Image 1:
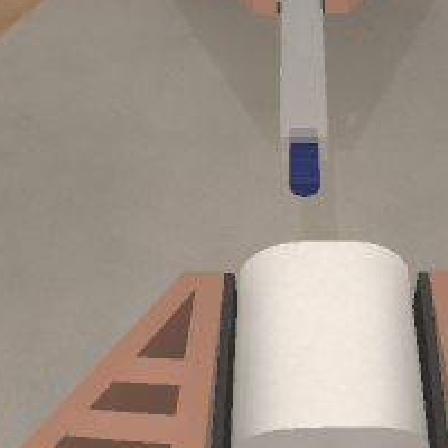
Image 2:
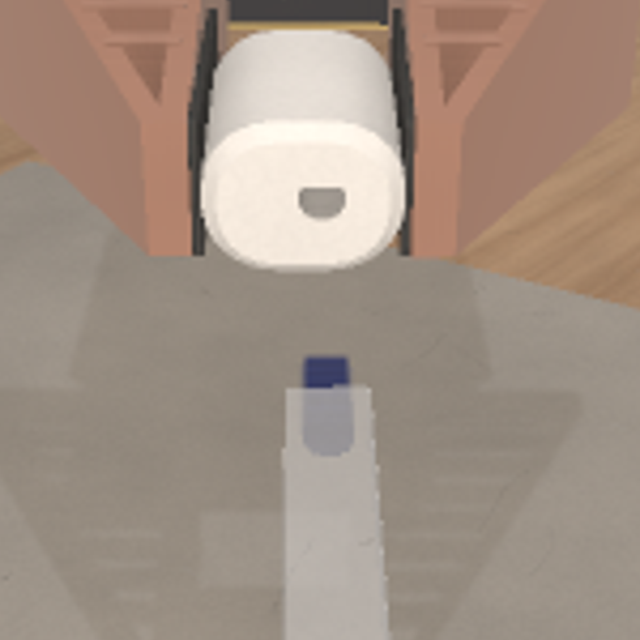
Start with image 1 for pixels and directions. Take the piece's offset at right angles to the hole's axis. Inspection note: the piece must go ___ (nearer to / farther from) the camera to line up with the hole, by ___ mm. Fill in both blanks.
Nearer to, 6 mm
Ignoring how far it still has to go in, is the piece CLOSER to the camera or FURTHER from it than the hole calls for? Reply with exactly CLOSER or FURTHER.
FURTHER
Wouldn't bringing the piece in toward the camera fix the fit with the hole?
Yes
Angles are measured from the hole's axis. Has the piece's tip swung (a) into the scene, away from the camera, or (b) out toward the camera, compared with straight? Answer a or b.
a
